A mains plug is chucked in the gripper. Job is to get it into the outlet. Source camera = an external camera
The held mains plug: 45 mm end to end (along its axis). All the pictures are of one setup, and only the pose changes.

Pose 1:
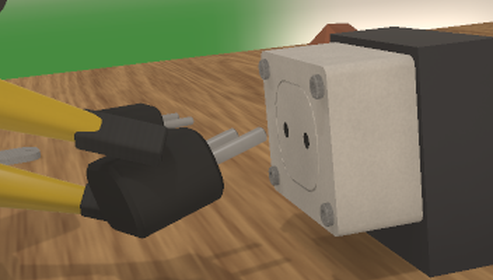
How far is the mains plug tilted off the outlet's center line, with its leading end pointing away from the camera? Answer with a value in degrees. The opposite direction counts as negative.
10
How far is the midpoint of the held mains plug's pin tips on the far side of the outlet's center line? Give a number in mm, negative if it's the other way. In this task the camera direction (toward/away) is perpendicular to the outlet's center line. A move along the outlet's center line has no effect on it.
0.8
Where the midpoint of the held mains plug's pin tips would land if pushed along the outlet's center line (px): (293, 127)
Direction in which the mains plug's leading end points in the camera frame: [0.82, -0.42, 0.40]

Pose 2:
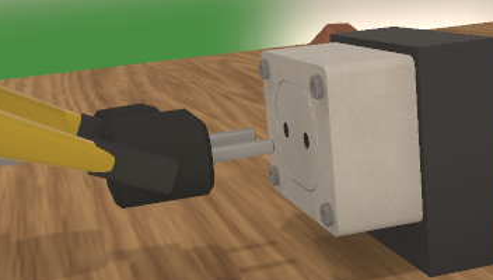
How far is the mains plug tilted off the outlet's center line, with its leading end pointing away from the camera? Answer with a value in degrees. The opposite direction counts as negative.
0
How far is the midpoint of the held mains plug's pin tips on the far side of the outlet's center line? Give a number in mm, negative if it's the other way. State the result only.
0.0
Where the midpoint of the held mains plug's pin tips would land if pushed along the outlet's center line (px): (295, 135)
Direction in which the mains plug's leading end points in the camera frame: [0.95, -0.15, 0.26]

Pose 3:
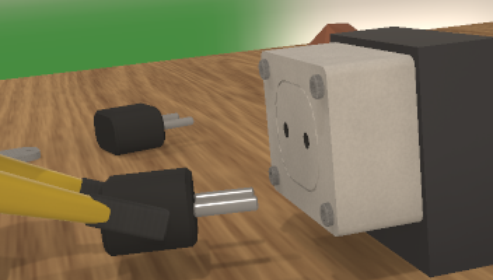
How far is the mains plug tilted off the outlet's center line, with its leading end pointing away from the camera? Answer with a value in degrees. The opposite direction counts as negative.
-11
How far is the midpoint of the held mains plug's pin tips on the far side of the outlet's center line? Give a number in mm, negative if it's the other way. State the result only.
12.8
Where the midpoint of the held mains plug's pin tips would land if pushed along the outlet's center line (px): (292, 191)
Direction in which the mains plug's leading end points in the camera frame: [0.99, -0.11, 0.07]

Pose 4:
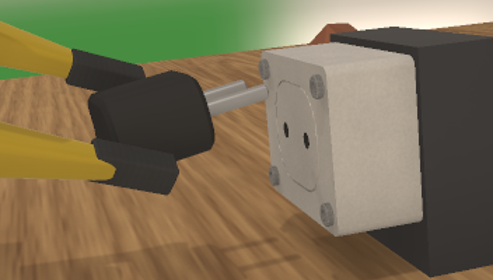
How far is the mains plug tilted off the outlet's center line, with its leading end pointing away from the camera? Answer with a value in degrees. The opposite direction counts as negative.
2
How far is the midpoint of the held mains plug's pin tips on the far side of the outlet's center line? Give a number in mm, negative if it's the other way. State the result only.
-3.2
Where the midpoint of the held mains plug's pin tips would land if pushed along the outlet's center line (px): (291, 83)
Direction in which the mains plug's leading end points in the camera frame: [0.91, -0.31, 0.28]

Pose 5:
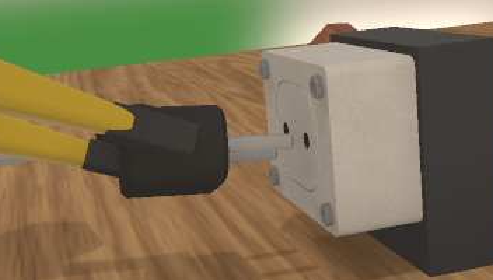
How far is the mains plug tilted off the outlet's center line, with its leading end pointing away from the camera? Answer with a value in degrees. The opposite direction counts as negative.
-1
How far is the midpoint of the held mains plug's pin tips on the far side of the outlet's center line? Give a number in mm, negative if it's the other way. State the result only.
-9.0
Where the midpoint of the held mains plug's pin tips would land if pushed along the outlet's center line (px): (306, 143)
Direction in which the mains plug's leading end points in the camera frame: [0.97, -0.05, 0.23]

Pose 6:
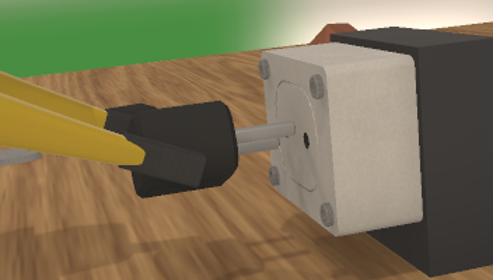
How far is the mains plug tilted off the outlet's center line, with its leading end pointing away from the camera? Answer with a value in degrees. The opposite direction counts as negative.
0
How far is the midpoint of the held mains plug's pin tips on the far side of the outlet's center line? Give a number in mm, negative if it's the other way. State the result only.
3.8
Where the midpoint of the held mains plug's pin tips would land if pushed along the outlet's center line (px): (291, 134)
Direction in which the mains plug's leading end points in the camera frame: [0.95, -0.15, 0.26]

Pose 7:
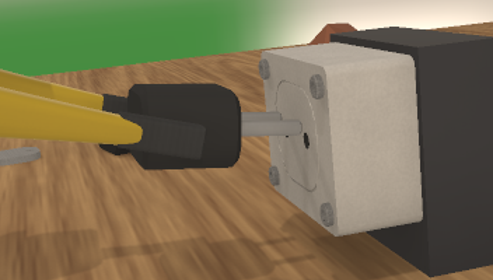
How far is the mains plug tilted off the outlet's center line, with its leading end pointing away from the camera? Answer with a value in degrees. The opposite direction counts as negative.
1
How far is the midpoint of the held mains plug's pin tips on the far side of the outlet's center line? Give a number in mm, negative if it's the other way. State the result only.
-1.0
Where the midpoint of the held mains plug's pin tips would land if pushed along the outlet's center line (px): (295, 122)
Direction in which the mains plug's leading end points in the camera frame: [0.96, -0.03, 0.28]

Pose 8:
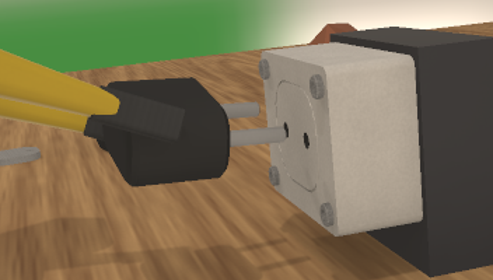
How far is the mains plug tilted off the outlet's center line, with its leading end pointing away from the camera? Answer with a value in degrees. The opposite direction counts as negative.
8
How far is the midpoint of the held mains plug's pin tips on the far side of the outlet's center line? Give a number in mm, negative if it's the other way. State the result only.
-1.9
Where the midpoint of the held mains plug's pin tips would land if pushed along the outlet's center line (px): (295, 117)
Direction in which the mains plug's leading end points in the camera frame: [0.92, -0.09, 0.39]
